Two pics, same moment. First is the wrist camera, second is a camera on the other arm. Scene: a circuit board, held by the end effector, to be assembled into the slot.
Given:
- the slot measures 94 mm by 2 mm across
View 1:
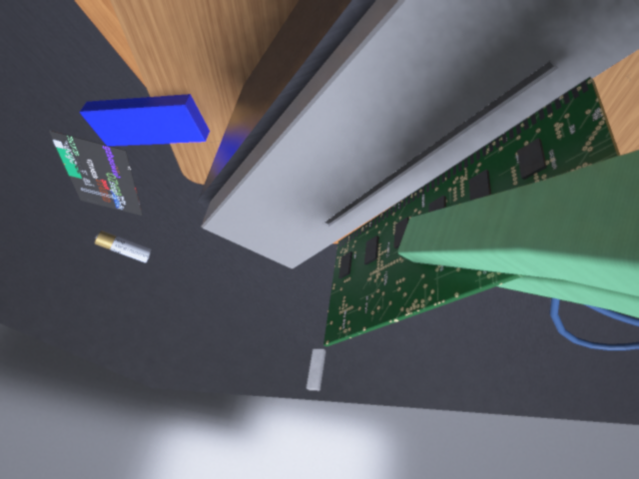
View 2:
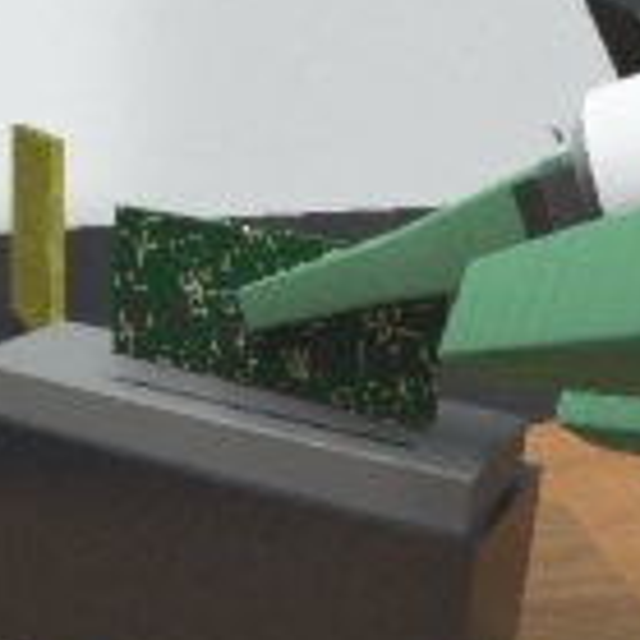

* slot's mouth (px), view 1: [409, 165]
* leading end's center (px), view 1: [432, 181]
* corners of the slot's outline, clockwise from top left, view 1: [326, 221], [541, 68], [546, 73], [330, 223]
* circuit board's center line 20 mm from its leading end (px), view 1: [432, 235]
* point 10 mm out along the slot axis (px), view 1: [408, 189]
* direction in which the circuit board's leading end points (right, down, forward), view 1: [0.14, -0.82, 0.55]
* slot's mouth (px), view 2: [248, 409]
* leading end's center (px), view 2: [262, 389]
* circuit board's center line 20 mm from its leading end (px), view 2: [267, 314]
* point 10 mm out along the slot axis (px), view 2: [249, 373]
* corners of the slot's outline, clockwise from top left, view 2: [107, 377], [111, 375], [408, 444], [405, 446]
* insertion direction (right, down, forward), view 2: [-0.04, 0.95, 0.29]
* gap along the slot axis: 7.9 mm
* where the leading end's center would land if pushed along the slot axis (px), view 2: [260, 418]
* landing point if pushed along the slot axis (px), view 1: [432, 162]
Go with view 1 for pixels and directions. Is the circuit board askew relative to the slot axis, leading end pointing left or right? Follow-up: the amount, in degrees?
0.8° left
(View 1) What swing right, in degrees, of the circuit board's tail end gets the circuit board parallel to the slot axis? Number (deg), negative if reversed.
-0.8
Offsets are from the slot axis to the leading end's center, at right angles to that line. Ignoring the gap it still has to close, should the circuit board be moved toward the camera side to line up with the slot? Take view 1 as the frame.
No
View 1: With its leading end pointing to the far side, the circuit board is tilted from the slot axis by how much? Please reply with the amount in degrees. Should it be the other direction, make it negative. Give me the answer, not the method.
0.8
